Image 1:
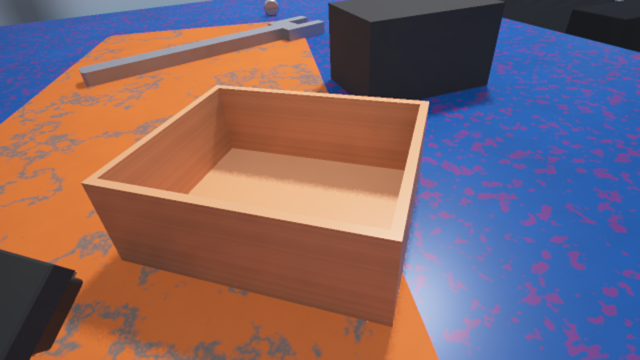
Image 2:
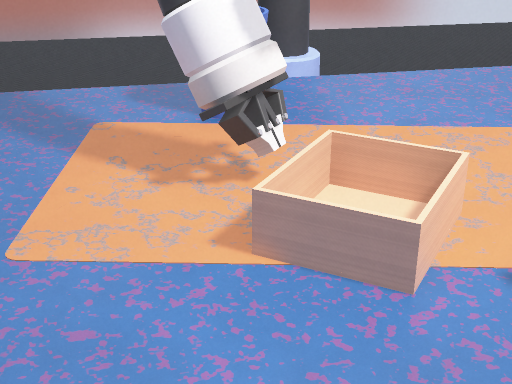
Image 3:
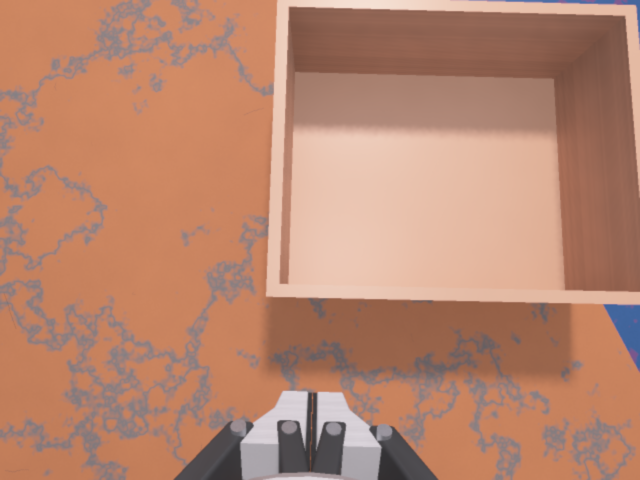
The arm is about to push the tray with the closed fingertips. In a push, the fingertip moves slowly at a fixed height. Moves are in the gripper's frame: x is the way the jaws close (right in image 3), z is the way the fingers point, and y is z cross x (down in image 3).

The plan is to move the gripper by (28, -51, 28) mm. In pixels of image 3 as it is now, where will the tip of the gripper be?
(394, 245)

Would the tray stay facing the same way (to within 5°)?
Yes.

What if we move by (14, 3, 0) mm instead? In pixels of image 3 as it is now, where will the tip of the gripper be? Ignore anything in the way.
(350, 417)

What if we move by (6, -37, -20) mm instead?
(334, 363)

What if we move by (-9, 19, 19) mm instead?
(291, 407)
